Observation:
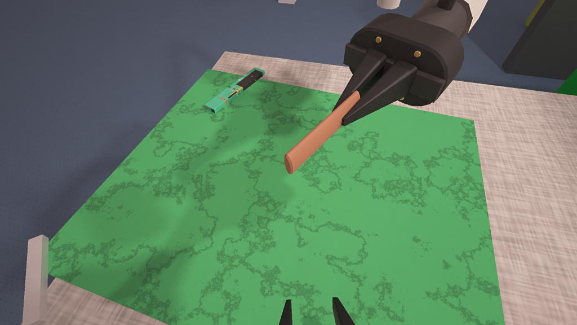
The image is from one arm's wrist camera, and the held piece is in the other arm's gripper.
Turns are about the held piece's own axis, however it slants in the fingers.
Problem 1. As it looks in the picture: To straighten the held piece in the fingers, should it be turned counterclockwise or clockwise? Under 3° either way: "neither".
Clockwise
